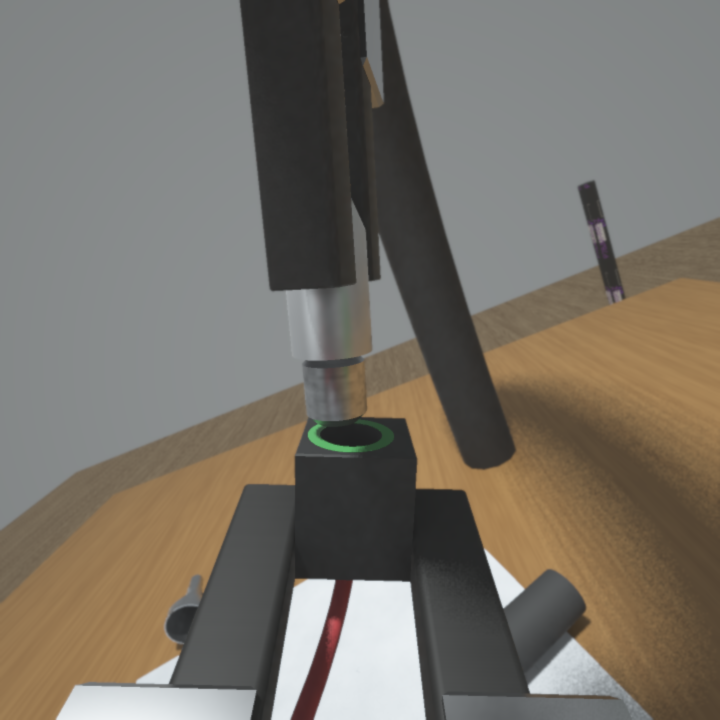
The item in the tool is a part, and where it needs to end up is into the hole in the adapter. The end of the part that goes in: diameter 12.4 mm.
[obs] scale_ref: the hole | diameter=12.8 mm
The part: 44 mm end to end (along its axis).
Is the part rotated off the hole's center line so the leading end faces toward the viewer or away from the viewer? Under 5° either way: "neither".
neither

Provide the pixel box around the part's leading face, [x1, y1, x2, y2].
[316, 412, 358, 426]

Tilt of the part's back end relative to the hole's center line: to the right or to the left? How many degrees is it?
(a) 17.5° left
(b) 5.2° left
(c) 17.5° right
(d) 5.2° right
b

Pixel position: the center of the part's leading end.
(337, 419)

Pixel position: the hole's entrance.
(351, 434)

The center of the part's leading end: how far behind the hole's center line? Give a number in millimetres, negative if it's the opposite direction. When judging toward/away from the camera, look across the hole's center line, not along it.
0

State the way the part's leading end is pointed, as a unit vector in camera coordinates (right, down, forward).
[0.06, 0.98, 0.20]

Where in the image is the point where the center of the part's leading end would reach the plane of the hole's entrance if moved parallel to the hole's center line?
(337, 433)

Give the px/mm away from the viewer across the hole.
1.9

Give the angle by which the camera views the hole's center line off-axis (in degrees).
67.9°

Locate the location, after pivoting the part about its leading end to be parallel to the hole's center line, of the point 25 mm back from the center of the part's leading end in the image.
(339, 295)
